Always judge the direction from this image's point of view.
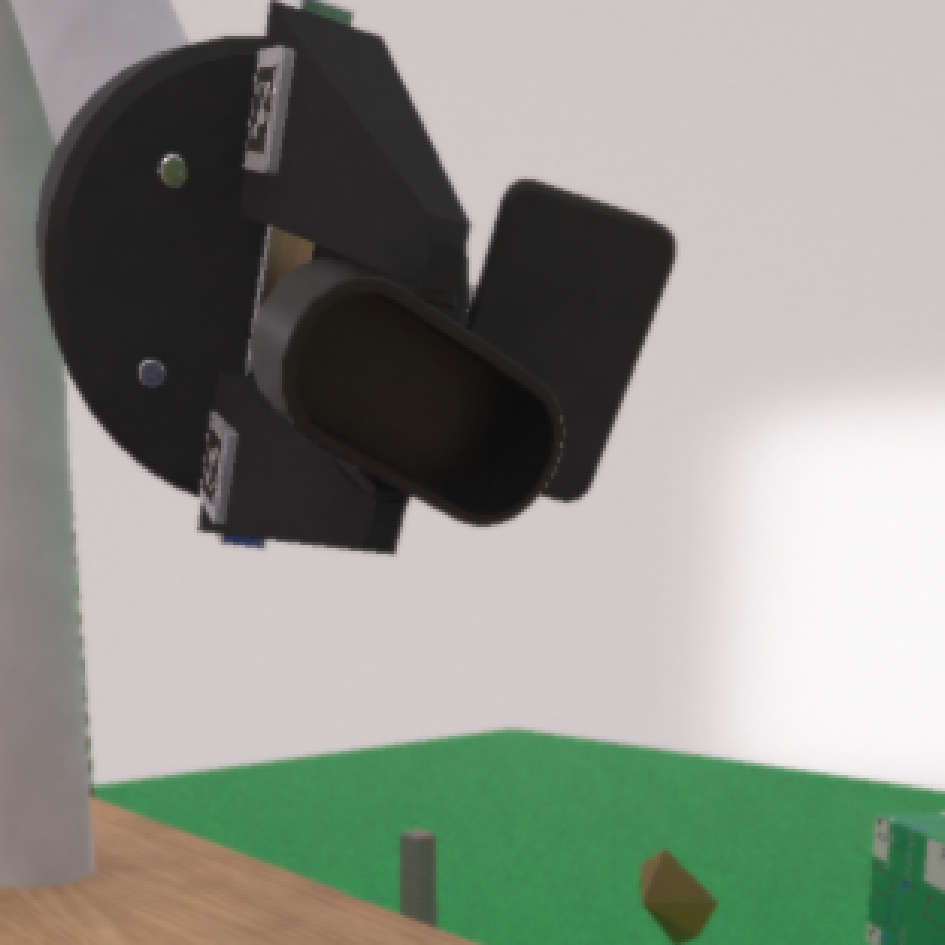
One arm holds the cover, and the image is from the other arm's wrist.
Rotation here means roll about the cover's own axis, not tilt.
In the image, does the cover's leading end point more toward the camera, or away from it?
toward
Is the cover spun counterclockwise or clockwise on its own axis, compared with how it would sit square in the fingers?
clockwise
